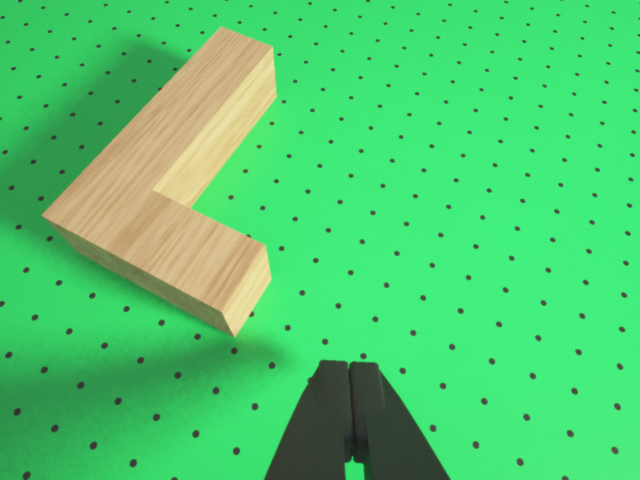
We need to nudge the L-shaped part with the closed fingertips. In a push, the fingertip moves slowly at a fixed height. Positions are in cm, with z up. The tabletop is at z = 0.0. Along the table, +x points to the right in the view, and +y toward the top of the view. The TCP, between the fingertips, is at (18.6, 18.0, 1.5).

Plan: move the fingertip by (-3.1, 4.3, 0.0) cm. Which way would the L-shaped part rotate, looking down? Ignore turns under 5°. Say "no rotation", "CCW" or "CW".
no rotation
